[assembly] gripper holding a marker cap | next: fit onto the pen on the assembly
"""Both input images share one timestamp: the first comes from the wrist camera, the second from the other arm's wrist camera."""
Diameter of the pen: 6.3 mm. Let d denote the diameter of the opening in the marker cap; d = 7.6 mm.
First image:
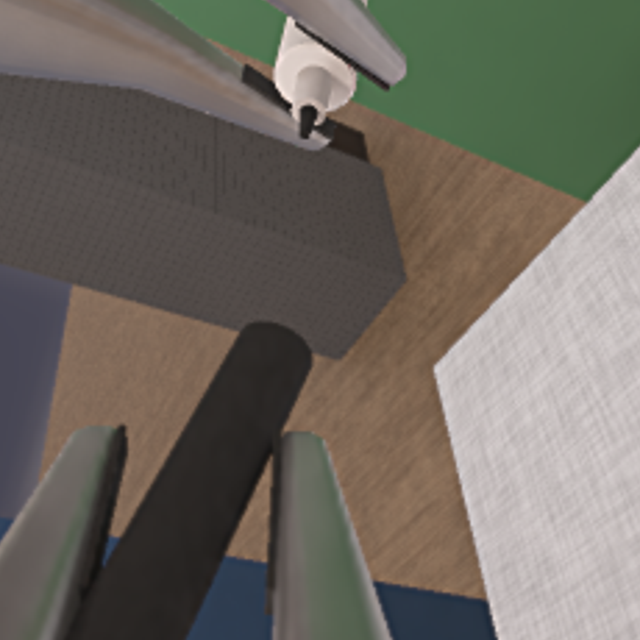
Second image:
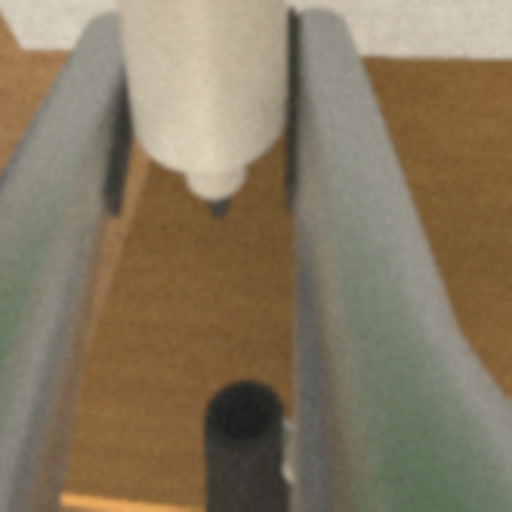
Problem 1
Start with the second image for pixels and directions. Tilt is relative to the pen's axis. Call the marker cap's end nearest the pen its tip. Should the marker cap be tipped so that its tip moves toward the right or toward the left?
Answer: Its tip should move toward the left.

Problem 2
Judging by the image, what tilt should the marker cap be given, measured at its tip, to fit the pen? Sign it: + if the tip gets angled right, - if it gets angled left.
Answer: -3°

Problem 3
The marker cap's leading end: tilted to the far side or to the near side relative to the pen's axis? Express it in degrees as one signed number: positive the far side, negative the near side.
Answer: +14

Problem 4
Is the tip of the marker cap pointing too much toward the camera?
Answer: No

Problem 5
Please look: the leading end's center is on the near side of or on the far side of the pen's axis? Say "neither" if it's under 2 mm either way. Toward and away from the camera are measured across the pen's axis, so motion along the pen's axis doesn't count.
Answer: neither
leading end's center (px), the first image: (275, 350)
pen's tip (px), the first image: (304, 134)
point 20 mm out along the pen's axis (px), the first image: (286, 225)
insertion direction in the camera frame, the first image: [0.09, -0.73, 0.68]
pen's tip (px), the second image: (219, 210)
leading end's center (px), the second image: (244, 412)
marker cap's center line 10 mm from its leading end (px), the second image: (244, 473)
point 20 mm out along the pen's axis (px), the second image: (228, 324)
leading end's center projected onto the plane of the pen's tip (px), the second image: (229, 198)
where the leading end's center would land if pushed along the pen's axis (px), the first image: (314, 135)
